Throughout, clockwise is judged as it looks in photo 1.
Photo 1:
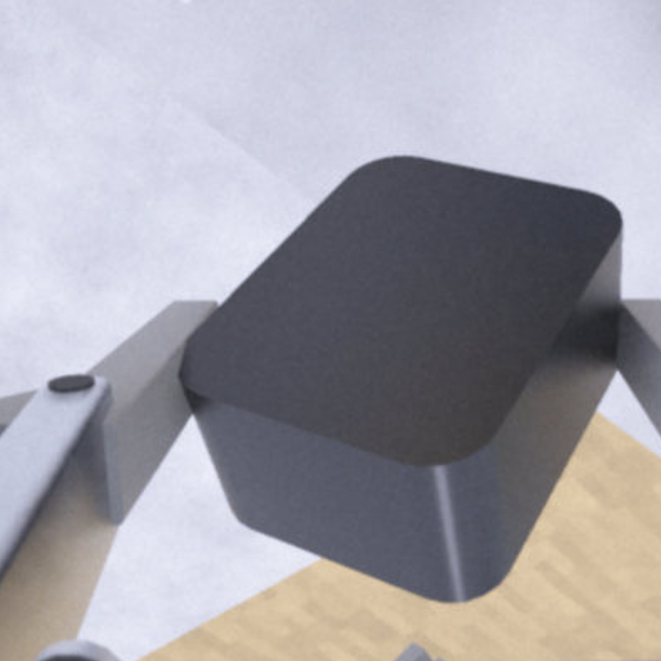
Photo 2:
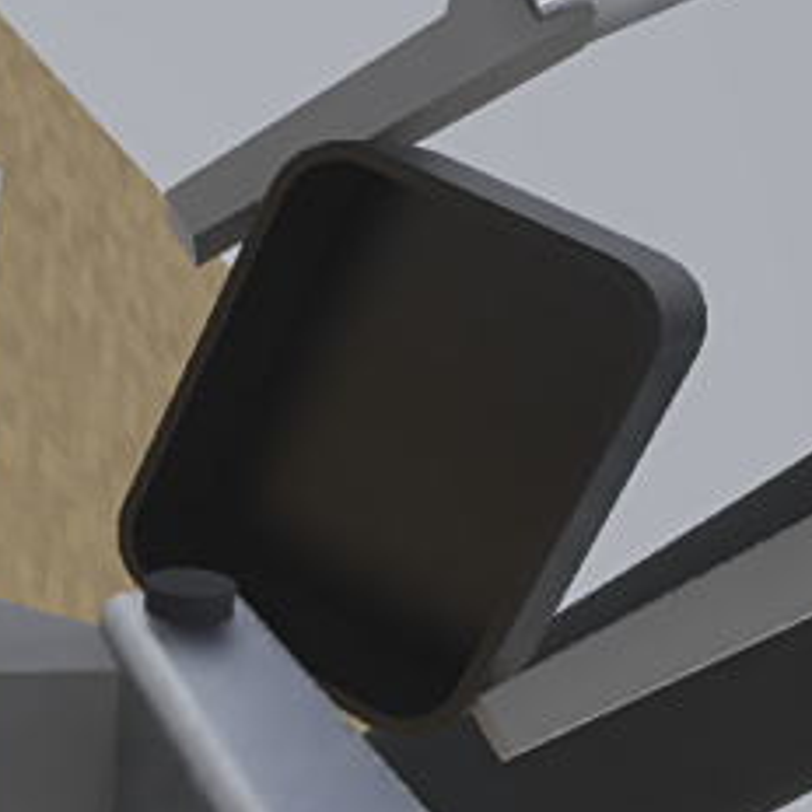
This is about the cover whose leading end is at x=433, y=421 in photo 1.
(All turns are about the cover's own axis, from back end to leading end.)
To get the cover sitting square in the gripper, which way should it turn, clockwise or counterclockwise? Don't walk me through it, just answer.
Counterclockwise
